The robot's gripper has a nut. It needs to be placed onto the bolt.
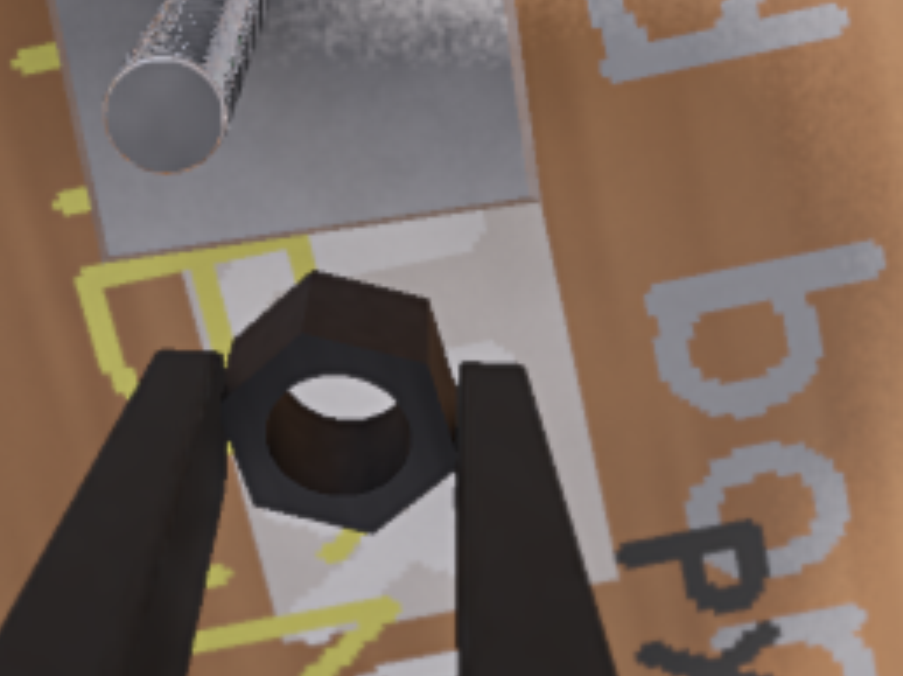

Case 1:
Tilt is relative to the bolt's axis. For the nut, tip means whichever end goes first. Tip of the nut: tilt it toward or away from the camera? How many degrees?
Away, 8°
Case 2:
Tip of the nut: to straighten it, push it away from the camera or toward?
Away
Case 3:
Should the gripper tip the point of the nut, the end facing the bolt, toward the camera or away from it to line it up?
Away from it
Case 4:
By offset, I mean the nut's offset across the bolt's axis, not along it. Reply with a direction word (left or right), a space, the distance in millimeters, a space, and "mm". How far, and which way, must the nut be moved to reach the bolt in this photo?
left 10.7 mm
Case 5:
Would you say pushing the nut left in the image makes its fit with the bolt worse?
No
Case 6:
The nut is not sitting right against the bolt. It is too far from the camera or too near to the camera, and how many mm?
Too far from the camera, by 10.0 mm.
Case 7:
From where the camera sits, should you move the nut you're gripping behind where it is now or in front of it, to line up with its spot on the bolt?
In front
